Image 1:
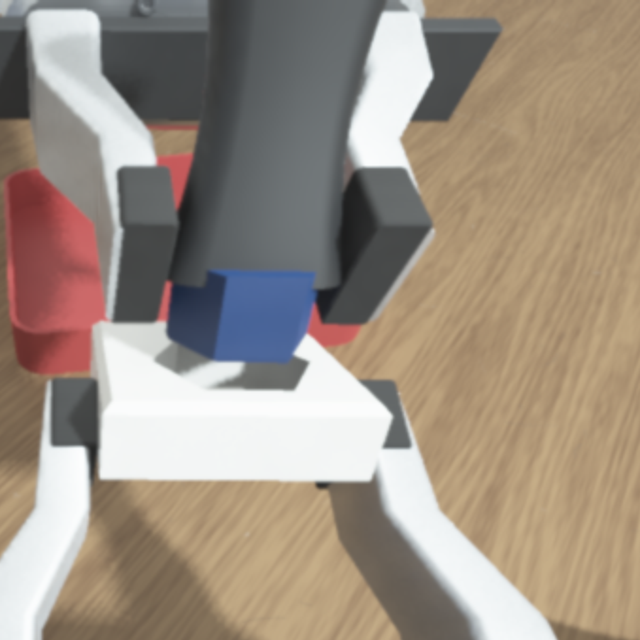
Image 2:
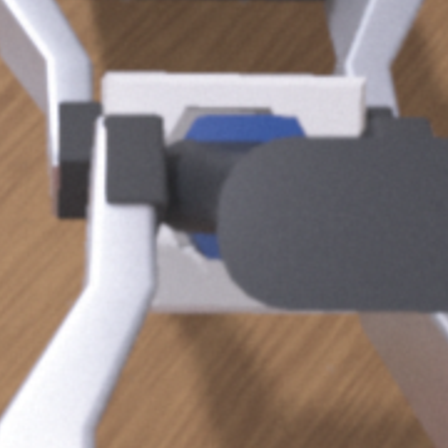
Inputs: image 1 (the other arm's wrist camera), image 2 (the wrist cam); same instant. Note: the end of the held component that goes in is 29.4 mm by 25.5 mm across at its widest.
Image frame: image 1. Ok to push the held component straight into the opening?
Yes. It's lined up and straight, so slide it straight in.

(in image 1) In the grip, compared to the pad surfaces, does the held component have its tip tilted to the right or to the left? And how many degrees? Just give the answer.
left, 1 degree
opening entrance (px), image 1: (230, 361)
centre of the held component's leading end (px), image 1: (234, 340)
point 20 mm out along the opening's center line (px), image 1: (247, 265)
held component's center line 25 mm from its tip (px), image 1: (257, 212)
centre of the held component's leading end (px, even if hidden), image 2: (231, 183)
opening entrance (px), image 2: (226, 180)
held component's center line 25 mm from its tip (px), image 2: (265, 191)
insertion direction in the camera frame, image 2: [-0.02, -0.06, 1.00]
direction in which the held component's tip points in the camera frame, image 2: [-0.01, -0.06, 1.00]
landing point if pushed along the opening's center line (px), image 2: (225, 181)
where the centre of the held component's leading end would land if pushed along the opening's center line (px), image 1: (231, 360)
